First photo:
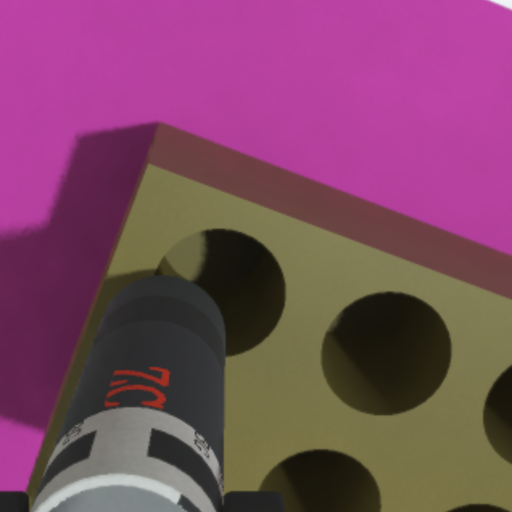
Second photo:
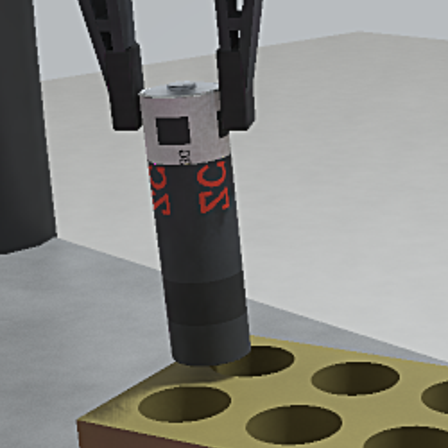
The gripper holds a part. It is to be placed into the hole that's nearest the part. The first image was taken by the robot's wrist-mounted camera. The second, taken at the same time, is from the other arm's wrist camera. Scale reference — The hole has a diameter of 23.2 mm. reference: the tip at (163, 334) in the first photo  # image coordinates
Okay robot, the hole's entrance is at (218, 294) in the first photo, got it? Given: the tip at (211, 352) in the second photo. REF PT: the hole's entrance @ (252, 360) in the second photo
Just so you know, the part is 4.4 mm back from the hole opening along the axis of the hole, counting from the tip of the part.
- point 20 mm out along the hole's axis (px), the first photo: (221, 332)
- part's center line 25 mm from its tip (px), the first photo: (152, 393)
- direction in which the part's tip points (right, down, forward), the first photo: [-0.01, -0.26, 0.97]
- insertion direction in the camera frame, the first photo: [-0.04, -0.25, 0.97]
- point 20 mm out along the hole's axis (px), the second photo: (247, 290)
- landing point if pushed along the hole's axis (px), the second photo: (212, 368)
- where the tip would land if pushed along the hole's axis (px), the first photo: (163, 325)

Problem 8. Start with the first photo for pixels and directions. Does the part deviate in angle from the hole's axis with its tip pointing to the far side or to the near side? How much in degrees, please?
0.5 deg to the near side

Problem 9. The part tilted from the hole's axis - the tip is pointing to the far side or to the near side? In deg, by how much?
0.5 deg to the near side

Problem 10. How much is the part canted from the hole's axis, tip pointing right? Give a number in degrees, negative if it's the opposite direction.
1.8

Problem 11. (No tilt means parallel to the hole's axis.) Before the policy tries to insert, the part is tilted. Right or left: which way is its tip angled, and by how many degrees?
Right, 1.8 degrees

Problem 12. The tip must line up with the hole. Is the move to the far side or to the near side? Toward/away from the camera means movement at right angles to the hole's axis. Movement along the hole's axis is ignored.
near side

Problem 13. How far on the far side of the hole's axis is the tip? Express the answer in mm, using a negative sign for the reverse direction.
5.8

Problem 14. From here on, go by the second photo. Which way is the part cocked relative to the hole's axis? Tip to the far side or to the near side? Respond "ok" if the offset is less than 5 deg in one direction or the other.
ok
